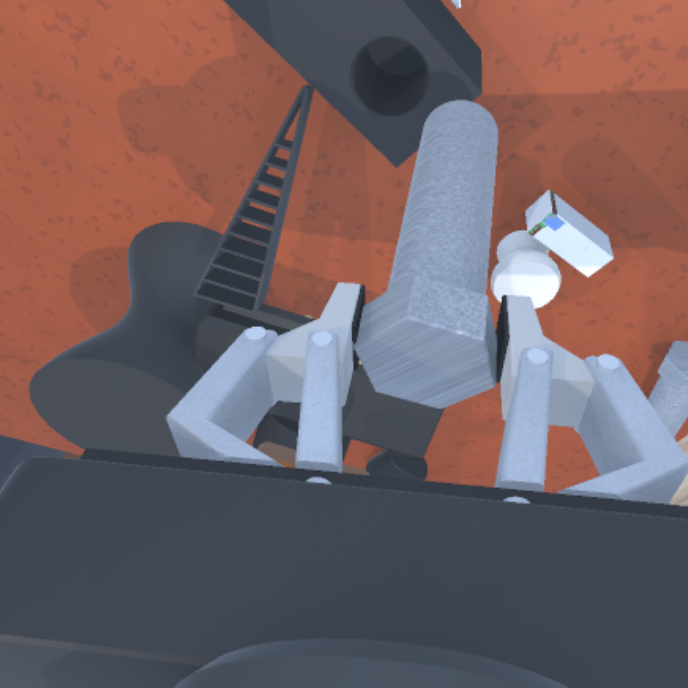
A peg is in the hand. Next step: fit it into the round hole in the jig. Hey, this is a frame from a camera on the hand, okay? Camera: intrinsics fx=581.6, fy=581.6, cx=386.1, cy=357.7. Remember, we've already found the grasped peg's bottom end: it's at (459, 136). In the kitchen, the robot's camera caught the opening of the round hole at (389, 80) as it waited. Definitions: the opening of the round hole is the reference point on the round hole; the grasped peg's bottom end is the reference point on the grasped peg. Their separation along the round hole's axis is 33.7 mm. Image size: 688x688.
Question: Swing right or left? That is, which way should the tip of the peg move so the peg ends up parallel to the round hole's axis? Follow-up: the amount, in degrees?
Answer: Left, 3°
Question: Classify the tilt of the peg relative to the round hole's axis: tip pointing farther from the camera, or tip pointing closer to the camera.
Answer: Closer
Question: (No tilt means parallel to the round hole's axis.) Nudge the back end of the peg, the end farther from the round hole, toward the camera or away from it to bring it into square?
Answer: Toward the camera
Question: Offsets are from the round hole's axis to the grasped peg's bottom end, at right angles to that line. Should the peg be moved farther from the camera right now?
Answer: No
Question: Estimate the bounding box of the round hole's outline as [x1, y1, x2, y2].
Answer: [352, 40, 427, 117]
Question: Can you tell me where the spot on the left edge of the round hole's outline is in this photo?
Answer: (352, 75)
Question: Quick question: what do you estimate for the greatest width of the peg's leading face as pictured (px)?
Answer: 75 px
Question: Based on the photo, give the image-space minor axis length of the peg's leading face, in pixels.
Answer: 69 px
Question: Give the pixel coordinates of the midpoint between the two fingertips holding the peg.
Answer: (431, 312)
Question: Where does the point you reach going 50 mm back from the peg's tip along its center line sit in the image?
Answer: (446, 227)
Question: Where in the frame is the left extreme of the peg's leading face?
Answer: (422, 130)
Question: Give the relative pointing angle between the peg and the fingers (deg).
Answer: 9°
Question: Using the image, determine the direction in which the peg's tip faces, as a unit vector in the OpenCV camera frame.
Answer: [0.16, -0.78, 0.61]
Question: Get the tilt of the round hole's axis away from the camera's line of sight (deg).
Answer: 23°
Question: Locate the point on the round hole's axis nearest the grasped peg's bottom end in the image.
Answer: (380, 120)
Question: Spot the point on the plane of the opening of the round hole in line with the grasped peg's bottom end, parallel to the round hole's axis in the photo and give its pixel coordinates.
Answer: (461, 95)
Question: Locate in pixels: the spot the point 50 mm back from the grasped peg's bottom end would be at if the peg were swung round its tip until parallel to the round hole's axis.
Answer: (456, 217)
